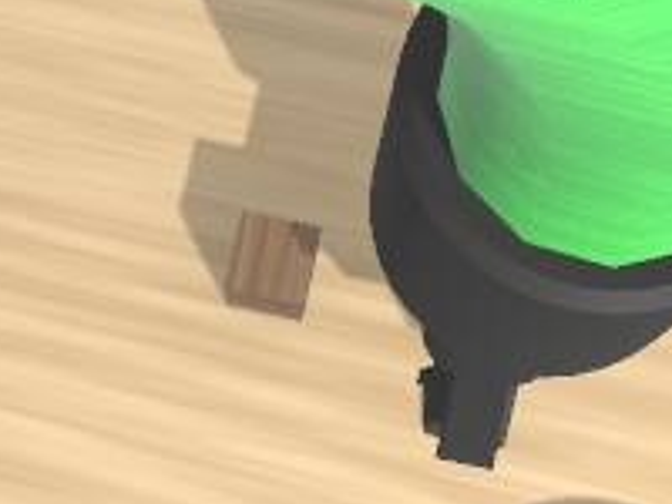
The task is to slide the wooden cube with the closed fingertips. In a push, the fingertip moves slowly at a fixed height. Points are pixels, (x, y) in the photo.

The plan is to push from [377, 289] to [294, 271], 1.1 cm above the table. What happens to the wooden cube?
It slides along with almost no turn.
